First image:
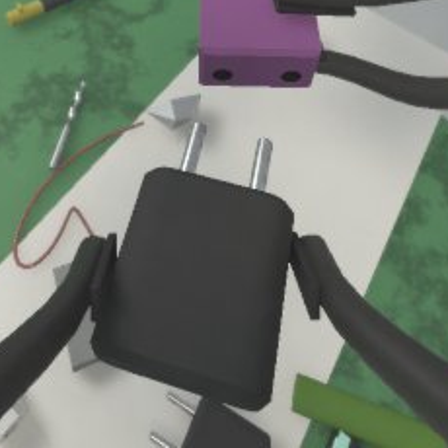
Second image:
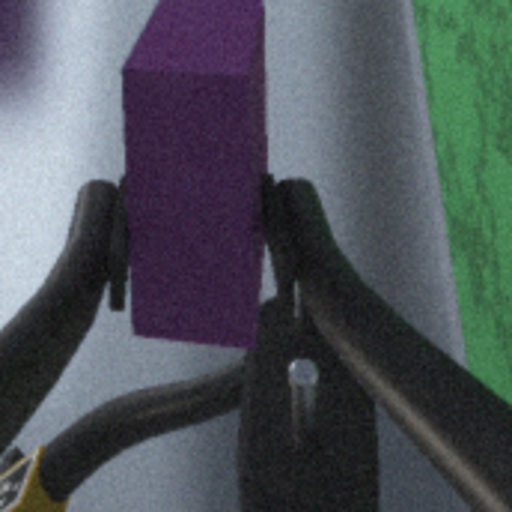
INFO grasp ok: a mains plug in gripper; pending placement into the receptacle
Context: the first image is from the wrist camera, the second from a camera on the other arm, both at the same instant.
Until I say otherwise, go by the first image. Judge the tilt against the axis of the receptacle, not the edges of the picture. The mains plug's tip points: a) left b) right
b
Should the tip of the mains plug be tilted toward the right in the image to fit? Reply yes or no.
no
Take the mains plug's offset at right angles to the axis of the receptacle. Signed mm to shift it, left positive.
-7 mm
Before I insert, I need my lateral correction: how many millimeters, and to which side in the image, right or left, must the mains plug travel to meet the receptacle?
7 mm, right
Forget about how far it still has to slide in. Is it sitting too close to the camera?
No
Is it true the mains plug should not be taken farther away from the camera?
Yes
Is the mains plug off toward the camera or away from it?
away
